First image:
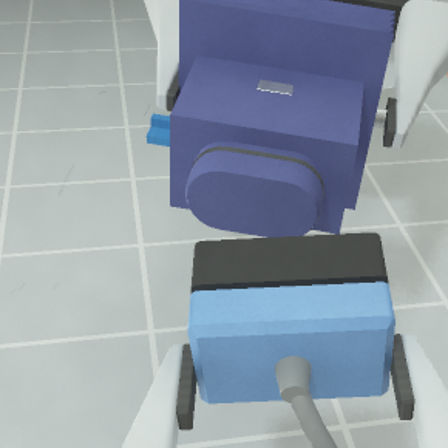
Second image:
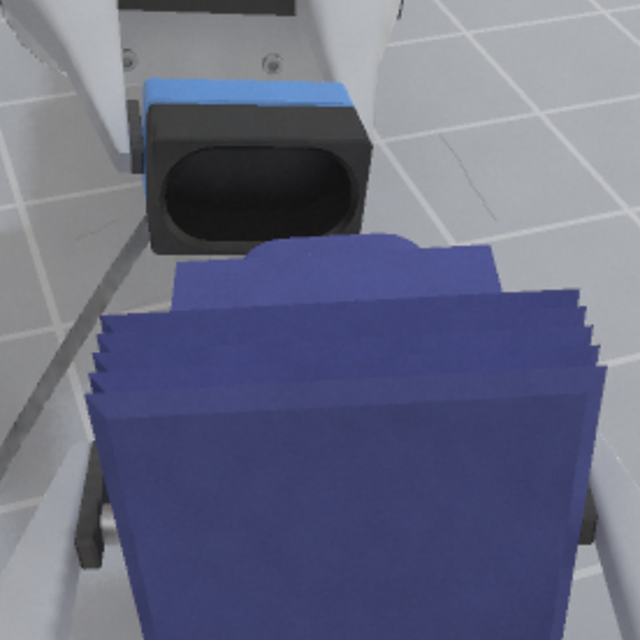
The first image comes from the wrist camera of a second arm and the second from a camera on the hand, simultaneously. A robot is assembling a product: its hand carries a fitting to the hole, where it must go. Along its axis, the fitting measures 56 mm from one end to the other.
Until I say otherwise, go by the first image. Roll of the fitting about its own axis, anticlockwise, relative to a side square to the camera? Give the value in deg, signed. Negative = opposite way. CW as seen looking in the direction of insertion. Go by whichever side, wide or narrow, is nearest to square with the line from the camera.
-7
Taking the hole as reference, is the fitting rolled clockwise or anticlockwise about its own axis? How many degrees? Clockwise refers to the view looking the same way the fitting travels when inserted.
9° anticlockwise
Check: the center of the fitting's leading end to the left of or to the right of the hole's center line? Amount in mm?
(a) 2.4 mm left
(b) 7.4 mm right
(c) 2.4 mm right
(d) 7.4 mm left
d
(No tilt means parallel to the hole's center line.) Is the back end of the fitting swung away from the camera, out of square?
Yes
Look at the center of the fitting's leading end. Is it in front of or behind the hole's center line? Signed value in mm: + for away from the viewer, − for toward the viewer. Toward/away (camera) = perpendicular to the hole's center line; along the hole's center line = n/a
0.6
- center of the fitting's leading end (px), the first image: [251, 206]
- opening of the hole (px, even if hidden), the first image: [288, 277]
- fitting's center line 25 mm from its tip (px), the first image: [267, 146]
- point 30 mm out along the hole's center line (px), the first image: [284, 187]
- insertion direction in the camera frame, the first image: [0.02, 0.74, -0.67]
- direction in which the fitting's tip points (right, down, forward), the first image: [-0.13, 0.72, -0.68]
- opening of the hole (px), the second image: [260, 199]
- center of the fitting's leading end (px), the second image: [332, 281]
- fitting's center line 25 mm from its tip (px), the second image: [339, 388]
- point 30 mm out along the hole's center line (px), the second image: [289, 302]
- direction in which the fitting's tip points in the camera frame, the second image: [-0.02, -0.68, 0.74]
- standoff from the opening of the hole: 23.9 mm
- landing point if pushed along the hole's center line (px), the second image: [305, 201]
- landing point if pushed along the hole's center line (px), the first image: [251, 280]
